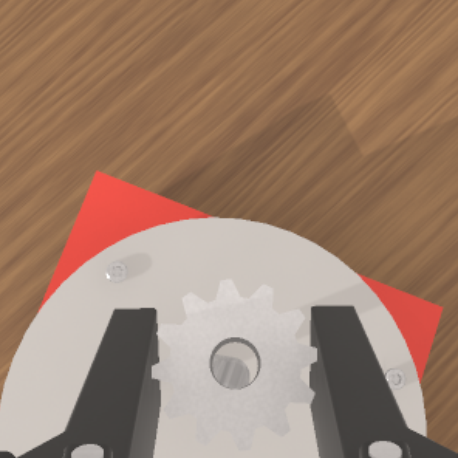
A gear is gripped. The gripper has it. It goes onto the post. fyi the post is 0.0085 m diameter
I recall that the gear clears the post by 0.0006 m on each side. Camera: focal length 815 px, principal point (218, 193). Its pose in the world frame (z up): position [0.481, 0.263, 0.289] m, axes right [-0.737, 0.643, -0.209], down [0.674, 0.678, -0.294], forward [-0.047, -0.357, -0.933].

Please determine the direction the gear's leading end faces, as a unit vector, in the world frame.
[0.09, -0.18, -0.98]
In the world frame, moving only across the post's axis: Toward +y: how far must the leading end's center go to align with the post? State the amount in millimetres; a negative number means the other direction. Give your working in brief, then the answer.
Move to the right ≈ 0.0 mm, along [-0.72, 0.60, -0.36]
Move toward the bottom of the picture ≈ 2.7 mm, along [0.67, 0.73, -0.13]
y: 0.0 × 0.6 + 2.7 × 0.73 = 2.0 mm
Answer: 2.0
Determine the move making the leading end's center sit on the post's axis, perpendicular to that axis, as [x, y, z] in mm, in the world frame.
[1.8, 2.0, -0.4]
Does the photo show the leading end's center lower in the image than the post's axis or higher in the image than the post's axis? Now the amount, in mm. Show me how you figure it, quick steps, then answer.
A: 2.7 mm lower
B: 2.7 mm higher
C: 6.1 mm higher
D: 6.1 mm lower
Leading end at (235, 365), post at (231, 377)
Gap along the axis ≈ 4.6 mm
Pushed straight on, it lands at (231, 364)
Its miss has a component of 12.6 px toward the top of the picture
Scale that way ≈ 4.7 px/mm
Offset = 12.6 / 4.7 = 2.7 mm
Answer: B
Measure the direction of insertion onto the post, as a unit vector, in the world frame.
[0.18, -0.34, -0.92]
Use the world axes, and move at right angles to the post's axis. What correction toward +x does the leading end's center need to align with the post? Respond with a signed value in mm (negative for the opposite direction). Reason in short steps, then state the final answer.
Move to the right ≈ 0.0 mm, along [-0.72, 0.60, -0.36]
Move toward the bottom of the picture ≈ 2.7 mm, along [0.67, 0.73, -0.13]
x: 0.0 × -0.72 + 2.7 × 0.67 = 1.8 mm
Answer: 1.8
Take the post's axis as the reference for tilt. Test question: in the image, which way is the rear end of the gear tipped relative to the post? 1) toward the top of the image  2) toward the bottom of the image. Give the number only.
1
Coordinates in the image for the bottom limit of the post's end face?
(231, 392)
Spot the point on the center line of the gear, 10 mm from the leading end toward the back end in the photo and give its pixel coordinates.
(235, 364)
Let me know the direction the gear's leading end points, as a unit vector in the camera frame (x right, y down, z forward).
[0.02, 0.23, 0.97]
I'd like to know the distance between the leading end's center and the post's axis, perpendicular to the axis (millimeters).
2.7 mm
